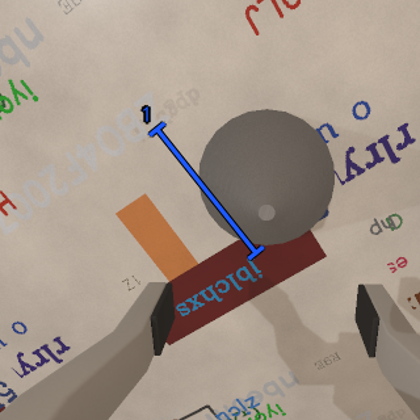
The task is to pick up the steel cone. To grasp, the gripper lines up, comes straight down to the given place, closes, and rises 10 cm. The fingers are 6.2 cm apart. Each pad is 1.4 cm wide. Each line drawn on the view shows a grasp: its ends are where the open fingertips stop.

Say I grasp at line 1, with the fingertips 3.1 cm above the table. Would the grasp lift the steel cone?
No
